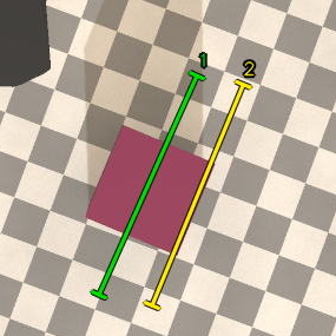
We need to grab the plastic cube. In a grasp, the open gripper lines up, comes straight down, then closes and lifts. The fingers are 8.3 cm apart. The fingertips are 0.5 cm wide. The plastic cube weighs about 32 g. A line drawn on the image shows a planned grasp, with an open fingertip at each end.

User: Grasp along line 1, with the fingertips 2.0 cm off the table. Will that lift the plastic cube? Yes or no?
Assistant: Yes
